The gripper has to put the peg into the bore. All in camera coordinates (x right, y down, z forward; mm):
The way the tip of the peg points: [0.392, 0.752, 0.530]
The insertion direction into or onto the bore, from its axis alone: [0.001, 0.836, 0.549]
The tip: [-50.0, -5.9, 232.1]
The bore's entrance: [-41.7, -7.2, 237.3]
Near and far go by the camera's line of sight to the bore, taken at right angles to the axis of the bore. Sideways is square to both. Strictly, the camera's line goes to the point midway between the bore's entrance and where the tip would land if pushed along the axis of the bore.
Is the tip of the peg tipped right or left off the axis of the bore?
right
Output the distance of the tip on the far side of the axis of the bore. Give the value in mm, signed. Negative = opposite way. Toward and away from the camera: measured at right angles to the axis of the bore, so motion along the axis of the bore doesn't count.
-3.1
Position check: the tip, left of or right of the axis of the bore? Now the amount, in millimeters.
left, 9.2 mm
